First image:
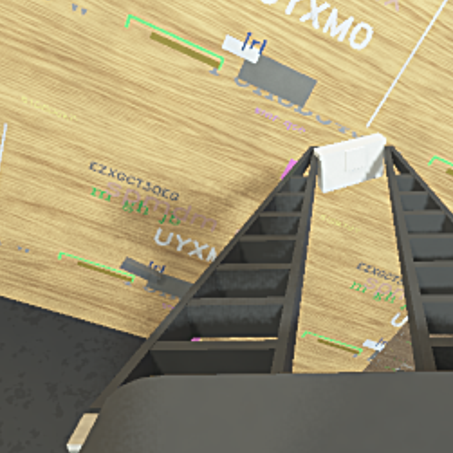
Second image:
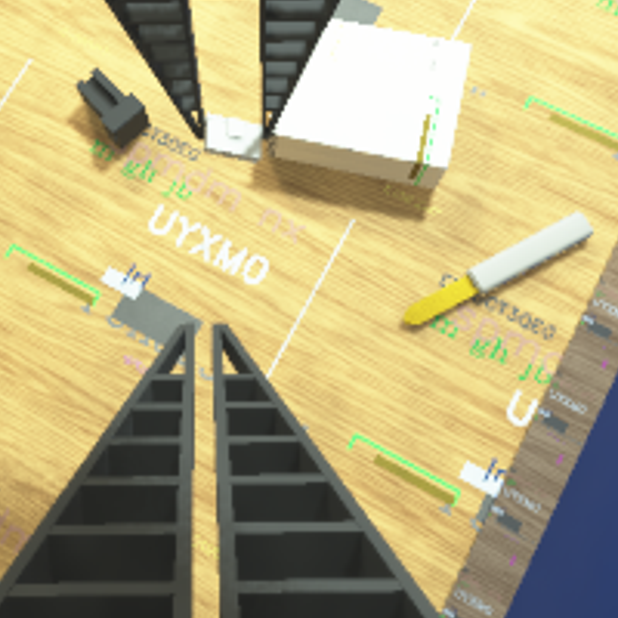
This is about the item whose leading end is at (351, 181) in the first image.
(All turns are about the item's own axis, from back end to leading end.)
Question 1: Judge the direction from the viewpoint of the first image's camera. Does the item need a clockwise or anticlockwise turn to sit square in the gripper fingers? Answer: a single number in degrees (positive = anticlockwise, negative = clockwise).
-26

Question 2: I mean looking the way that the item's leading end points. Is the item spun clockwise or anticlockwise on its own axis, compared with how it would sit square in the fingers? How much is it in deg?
26 deg anticlockwise

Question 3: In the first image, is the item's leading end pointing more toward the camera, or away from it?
away
